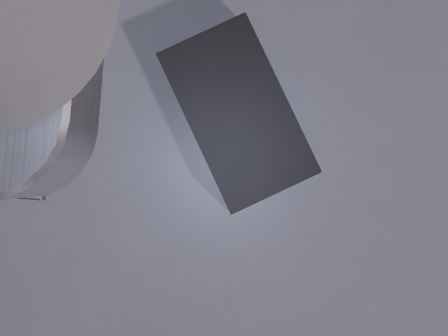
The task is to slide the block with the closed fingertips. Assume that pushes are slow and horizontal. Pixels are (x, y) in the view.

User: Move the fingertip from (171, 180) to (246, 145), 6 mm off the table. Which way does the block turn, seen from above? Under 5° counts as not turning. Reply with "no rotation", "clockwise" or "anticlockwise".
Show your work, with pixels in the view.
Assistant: In the view, it goes mostly right.
The center of mass is at (237, 114).
The push's line passes below the center of mass.
Pushing right, below the center of mass, turns it counterclockwise.
Answer: anticlockwise
